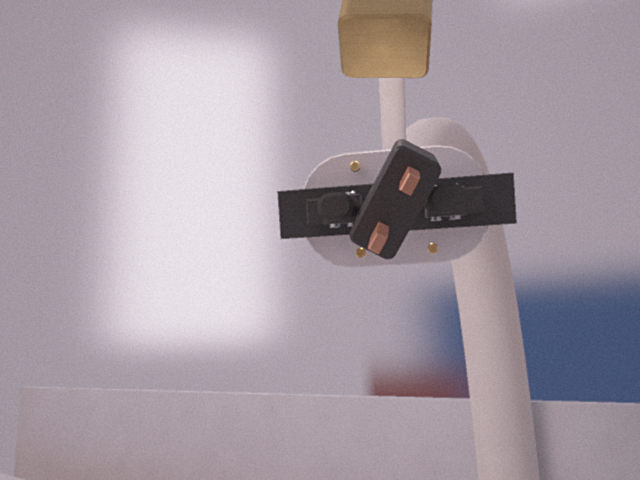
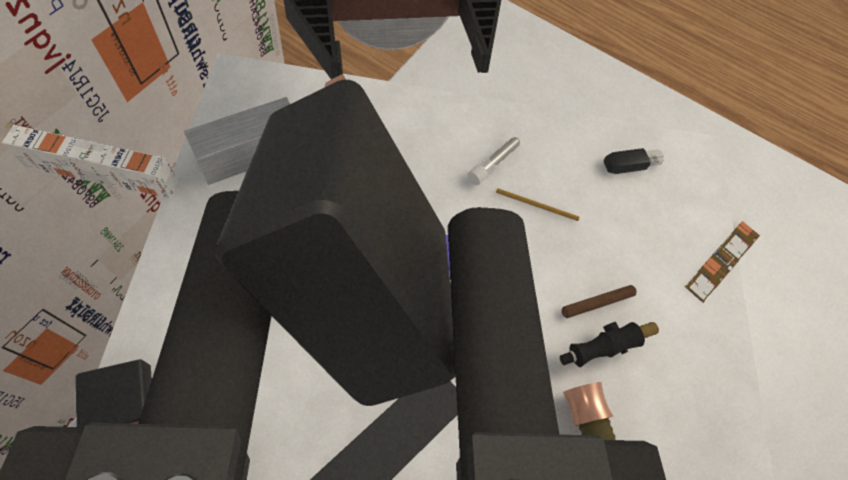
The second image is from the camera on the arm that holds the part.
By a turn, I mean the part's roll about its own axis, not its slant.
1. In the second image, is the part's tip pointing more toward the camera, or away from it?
Away
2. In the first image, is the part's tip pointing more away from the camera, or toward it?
Toward
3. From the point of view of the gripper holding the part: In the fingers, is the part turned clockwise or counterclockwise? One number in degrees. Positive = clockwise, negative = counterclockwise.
-31.7
